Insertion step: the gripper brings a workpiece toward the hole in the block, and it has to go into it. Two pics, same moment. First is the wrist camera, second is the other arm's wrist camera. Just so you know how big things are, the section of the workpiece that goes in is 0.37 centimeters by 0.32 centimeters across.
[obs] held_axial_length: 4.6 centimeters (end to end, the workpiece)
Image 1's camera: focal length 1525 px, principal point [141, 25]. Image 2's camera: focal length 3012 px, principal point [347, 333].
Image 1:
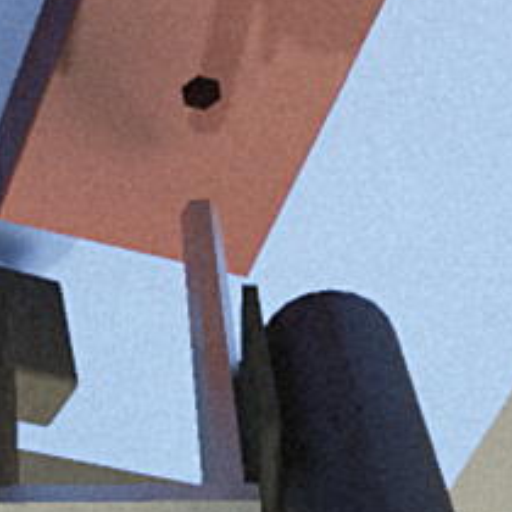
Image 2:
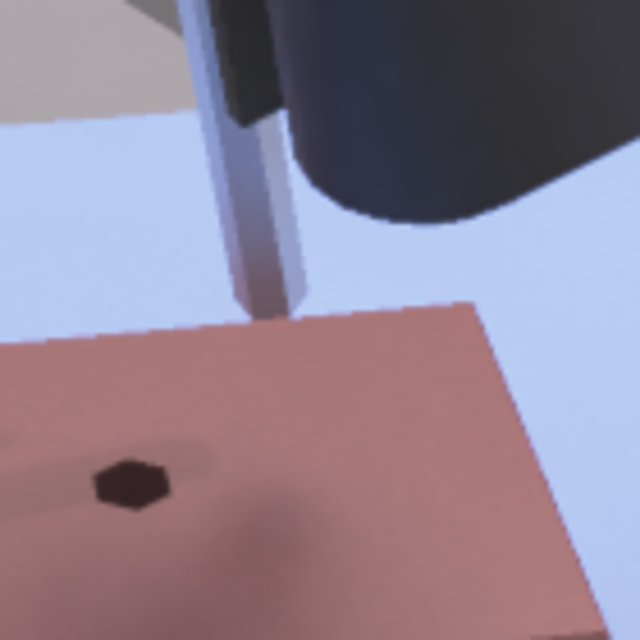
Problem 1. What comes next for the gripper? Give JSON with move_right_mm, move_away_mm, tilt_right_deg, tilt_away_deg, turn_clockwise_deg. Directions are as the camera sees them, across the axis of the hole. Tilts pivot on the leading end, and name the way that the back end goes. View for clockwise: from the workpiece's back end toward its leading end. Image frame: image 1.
{"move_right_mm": 2.1, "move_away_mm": -7.1, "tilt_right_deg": 1, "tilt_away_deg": 12, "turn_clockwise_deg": 19}
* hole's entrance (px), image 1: [201, 92]
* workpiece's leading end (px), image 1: [199, 213]
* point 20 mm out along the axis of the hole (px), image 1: [224, 222]
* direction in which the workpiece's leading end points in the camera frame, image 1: [-0.01, -0.33, 0.94]
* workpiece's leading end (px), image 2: [272, 299]
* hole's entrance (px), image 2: [131, 484]
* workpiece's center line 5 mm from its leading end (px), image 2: [258, 225]
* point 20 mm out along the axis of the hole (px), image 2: [130, 146]
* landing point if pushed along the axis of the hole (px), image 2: [267, 451]
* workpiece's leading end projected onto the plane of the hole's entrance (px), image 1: [190, 154]
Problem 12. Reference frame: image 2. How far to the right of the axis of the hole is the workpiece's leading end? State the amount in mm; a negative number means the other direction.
6.8
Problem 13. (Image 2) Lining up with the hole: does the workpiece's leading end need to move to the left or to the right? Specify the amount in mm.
6.8 mm left
